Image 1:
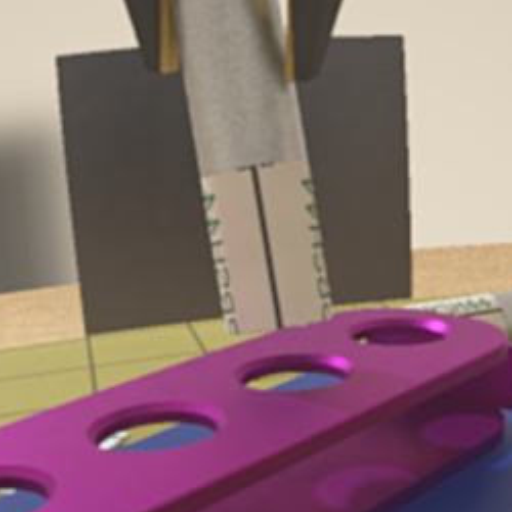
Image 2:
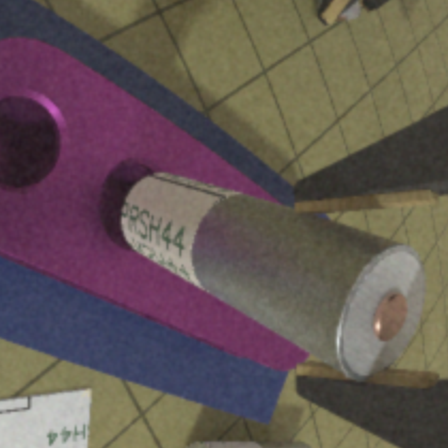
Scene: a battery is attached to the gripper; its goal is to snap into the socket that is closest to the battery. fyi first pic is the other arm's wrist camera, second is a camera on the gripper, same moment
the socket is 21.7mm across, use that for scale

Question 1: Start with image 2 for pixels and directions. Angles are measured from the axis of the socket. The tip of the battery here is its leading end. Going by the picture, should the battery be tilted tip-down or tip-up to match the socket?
tip-down

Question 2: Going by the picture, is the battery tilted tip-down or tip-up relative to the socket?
tip-up

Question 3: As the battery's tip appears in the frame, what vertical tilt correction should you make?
Tip tilted down

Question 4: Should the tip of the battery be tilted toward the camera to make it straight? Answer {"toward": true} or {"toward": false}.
{"toward": true}

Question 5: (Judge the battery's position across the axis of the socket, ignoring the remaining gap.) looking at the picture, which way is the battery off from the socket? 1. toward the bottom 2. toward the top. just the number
1

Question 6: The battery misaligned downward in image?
Yes
